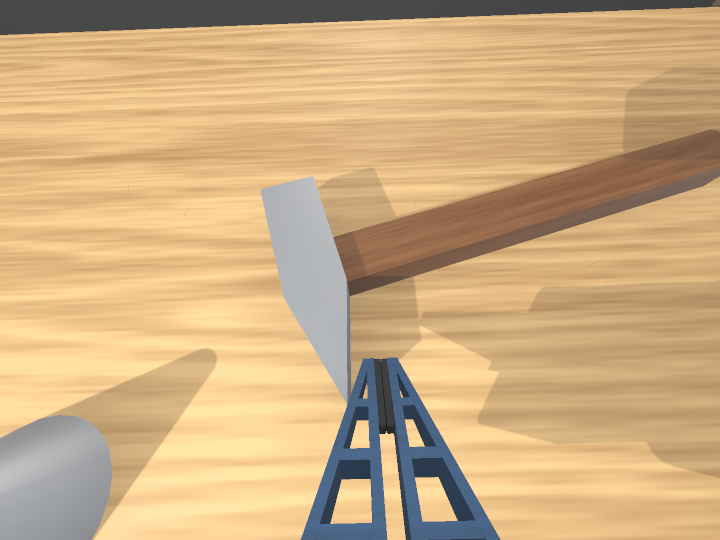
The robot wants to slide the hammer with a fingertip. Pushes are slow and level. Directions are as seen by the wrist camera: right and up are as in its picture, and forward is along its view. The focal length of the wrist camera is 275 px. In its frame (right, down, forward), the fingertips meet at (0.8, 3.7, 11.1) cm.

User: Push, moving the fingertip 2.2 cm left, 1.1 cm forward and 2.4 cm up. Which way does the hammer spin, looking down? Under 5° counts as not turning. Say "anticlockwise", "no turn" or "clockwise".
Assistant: clockwise
